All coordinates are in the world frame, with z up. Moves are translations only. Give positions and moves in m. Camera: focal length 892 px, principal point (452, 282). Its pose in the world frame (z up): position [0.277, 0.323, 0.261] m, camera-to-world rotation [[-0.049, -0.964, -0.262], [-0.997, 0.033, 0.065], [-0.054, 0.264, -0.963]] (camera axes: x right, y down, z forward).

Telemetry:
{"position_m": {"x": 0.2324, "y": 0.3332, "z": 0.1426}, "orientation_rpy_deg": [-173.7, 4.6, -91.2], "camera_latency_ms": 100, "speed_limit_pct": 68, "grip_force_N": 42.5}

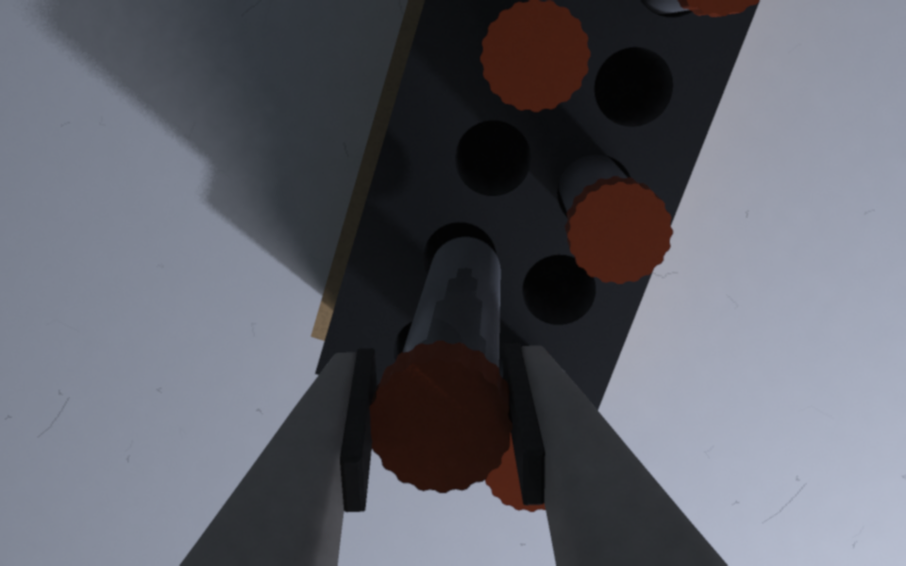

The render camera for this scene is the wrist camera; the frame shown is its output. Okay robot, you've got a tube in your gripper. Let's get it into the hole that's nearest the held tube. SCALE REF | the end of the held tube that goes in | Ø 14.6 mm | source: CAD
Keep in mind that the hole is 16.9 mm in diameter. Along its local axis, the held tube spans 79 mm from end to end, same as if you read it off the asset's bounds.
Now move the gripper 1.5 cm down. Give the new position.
{"x": 0.2324, "y": 0.3332, "z": 0.1276}
